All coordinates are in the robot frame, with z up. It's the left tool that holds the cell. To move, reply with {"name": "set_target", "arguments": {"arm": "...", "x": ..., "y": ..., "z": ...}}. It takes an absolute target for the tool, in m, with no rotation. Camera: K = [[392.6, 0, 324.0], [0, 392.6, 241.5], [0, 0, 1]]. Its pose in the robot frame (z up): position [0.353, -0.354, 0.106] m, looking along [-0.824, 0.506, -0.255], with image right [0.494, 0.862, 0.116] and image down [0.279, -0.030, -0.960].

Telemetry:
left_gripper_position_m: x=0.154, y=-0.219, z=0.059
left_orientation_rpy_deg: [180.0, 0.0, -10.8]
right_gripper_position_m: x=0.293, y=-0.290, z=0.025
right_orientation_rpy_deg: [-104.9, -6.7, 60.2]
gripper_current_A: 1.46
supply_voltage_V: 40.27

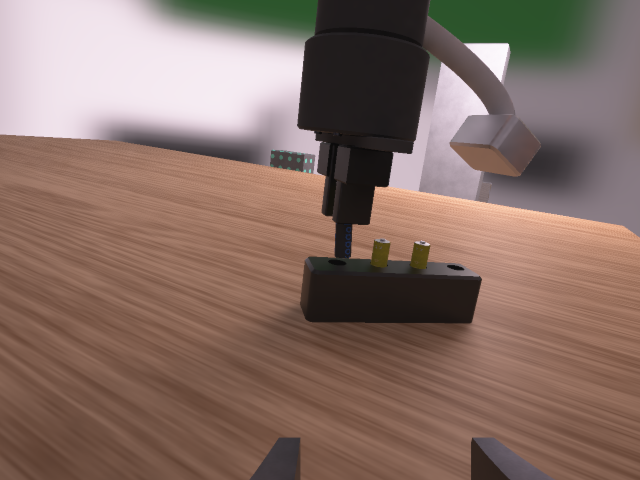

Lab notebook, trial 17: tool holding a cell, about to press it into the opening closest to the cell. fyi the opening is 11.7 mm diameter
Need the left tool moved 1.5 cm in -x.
{"name": "set_target", "arguments": {"arm": "left", "x": 0.139, "y": -0.219, "z": 0.059}}
